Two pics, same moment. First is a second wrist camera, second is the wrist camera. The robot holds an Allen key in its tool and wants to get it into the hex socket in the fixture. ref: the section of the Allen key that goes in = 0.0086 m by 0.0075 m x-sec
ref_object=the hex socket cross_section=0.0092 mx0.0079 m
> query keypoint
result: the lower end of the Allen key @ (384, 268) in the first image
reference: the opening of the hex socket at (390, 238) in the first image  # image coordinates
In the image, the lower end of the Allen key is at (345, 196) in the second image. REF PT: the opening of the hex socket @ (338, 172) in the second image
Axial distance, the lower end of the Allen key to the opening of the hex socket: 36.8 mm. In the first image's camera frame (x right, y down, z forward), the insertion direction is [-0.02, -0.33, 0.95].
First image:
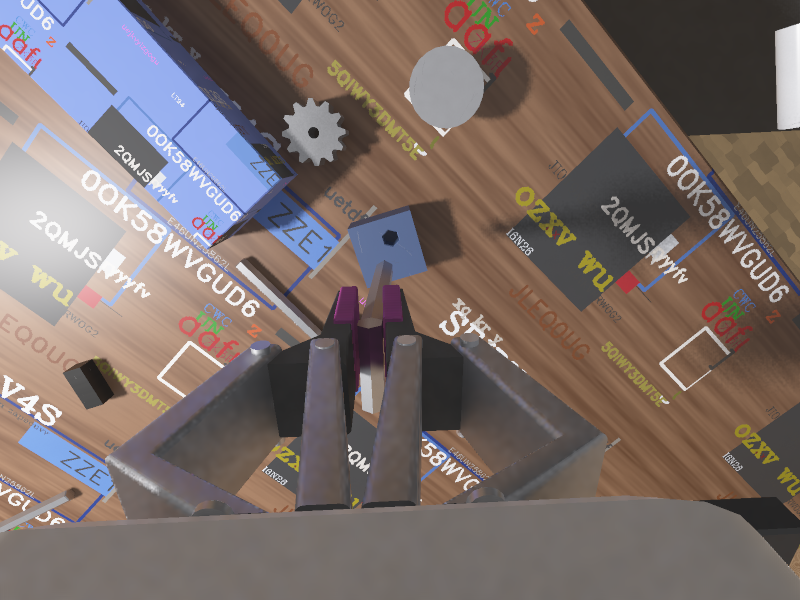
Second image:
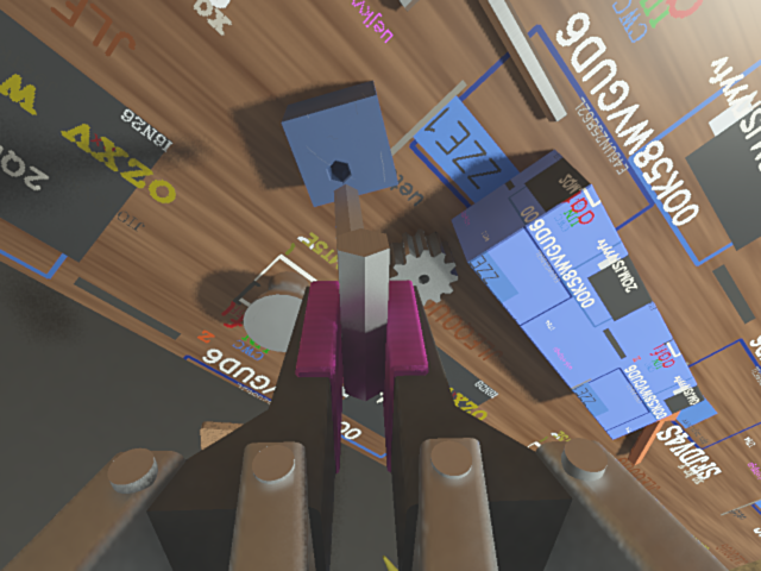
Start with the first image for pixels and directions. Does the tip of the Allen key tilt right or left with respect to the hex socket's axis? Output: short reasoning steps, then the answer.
Tip at (384, 268)
50 mm back along its center line: (376, 307)
If it were straight, that would be at (382, 303)
The difference has a component of 6.0 px left
At about 2.74 px/mm, that's 6.0 / 2.74 = 2.2 mm
Its tail end leans asin(2.2 / 50) = 3° that way, so its tip points right
Final answer: right
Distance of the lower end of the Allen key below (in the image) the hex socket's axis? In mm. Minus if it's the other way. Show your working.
Tip at (384, 268), hex socket at (390, 238)
Gap along the axis ≈ 36.8 mm
Pushed straight in, it lands at (385, 251)
Its miss has a component of 13.3 px down in the image
Scale that way ≈ 1.79 px/mm
Offset = 13.3 / 1.79 = 7.4 mm
Final answer: 7.4
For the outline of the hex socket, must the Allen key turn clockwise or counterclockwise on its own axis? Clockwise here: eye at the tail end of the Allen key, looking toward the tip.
counterclockwise
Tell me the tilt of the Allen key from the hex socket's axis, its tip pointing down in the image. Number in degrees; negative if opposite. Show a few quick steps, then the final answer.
Tip at (384, 268)
50 mm back along its center line: (376, 307)
If it were straight, that would be at (382, 303)
The difference has a component of 3.2 px down in the image
At about 2.58 px/mm, that's 3.2 / 2.58 = 1.2 mm
Its tail end leans asin(1.2 / 50) = 1° that way, so its tip points up in the image
Final answer: -1
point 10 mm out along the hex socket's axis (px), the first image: (390, 241)
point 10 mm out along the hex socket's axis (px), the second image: (338, 182)
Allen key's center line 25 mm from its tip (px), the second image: (349, 234)
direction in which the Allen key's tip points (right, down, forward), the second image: [-0.11, -0.58, 0.81]
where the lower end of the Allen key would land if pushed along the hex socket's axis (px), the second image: (346, 153)
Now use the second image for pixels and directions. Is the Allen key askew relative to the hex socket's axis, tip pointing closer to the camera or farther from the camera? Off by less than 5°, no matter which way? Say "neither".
neither
